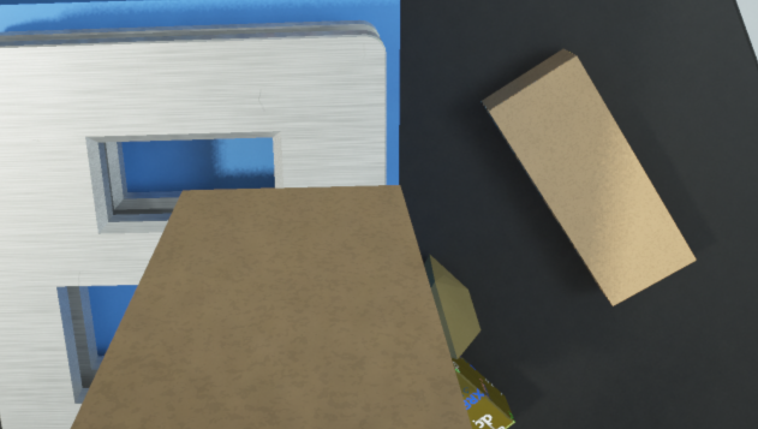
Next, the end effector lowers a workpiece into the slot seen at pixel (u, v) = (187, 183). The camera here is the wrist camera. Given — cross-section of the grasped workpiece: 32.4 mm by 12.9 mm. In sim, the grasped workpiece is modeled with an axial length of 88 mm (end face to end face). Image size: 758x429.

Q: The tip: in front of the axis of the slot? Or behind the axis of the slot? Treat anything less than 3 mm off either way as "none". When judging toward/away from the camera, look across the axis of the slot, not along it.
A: In front

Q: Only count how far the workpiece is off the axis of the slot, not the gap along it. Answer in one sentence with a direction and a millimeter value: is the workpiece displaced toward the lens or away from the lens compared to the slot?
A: It is displaced 19 mm toward the lens.

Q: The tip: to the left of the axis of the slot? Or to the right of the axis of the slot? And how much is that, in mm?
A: Right, 20 mm

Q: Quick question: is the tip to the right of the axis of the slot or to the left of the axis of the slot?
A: Right

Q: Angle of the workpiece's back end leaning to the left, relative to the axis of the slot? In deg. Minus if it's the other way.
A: 0.1

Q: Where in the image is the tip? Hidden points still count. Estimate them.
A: (292, 226)

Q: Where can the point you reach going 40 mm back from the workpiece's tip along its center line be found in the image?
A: (280, 387)

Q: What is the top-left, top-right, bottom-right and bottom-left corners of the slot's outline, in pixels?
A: (95, 145), (272, 140), (276, 221), (105, 225)

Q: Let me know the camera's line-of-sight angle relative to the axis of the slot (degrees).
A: 22.8°

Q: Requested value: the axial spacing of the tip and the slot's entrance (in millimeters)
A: 51 mm

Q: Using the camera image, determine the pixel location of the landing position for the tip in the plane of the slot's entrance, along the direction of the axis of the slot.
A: (299, 130)

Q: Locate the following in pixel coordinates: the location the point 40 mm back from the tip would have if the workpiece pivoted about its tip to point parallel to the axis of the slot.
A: (281, 387)
